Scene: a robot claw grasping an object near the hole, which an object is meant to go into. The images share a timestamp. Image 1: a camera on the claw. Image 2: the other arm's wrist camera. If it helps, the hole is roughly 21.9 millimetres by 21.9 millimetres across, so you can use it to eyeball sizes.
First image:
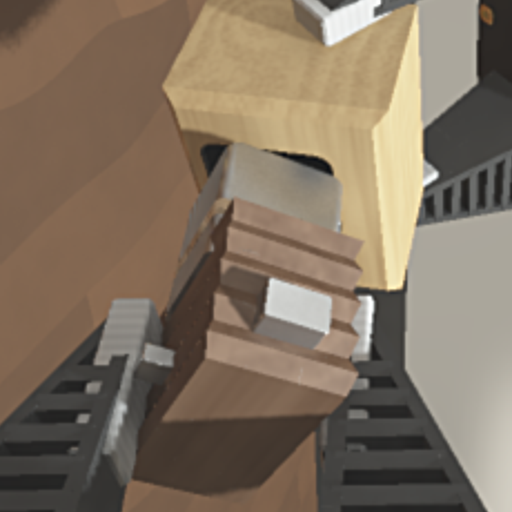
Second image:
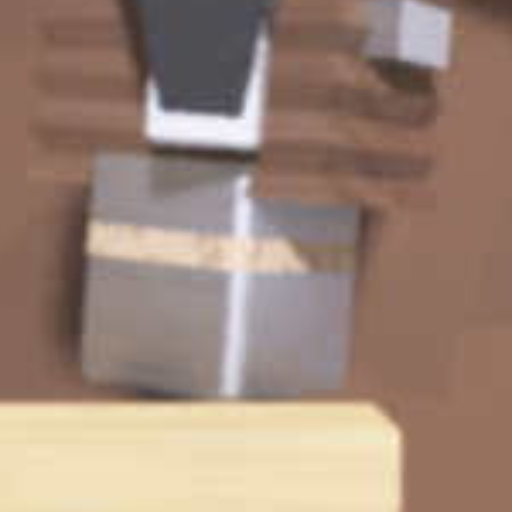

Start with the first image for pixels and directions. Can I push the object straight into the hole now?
Not yet. Tilt the object's back end 8° left and 8° to the far side, pivoting on its leading end. Twist it 30° counterclockwise, as seen from its back end. Shift the object 1 mm right and 2 mm to the far side. Then push it straight in.
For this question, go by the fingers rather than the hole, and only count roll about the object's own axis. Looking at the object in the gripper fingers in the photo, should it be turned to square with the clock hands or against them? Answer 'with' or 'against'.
against
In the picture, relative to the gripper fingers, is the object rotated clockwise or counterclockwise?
It's rotated clockwise.
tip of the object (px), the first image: (266, 195)
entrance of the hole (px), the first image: (273, 192)
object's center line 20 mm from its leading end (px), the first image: (250, 292)
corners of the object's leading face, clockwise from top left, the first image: (233, 139), (343, 179), (295, 244), (192, 210)
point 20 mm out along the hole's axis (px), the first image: (237, 291)
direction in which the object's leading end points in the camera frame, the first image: [-0.01, -0.67, 0.74]
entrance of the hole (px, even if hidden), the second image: (189, 411)
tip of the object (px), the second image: (215, 385)
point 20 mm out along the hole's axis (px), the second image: (193, 219)
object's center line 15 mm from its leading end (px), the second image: (225, 240)
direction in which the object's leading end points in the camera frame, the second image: [-0.08, 0.99, 0.08]
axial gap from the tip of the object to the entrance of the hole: 3 mm
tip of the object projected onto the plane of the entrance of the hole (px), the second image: (215, 411)
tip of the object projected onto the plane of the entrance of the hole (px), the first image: (270, 183)
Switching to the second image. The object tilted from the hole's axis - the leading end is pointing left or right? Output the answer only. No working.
left
